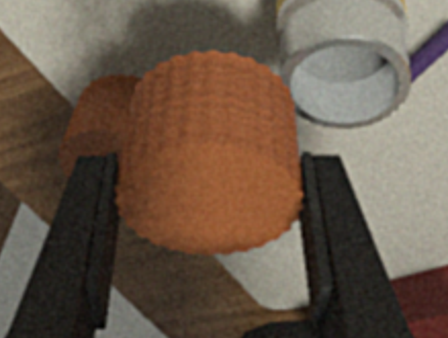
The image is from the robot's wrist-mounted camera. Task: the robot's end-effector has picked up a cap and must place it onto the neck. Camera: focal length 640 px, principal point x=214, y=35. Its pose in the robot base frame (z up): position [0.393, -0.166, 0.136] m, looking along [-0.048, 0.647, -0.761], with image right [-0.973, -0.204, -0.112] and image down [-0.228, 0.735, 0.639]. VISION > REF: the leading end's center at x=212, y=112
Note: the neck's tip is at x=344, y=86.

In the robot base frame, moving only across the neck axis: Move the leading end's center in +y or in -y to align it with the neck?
-y
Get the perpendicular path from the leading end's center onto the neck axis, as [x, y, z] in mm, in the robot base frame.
[-29.3, -10.3, 0.0]
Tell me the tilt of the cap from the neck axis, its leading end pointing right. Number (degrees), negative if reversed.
-5
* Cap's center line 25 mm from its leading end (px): x=208, y=200
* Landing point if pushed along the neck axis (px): x=216, y=88
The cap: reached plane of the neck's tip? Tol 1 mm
No
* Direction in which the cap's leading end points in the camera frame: [0.03, -0.64, 0.76]
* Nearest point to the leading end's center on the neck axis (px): x=345, y=110
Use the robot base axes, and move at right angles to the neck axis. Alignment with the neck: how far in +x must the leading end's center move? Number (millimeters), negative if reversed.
-29.3
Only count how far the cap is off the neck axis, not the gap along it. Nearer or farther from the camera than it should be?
farther
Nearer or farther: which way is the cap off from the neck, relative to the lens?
Farther
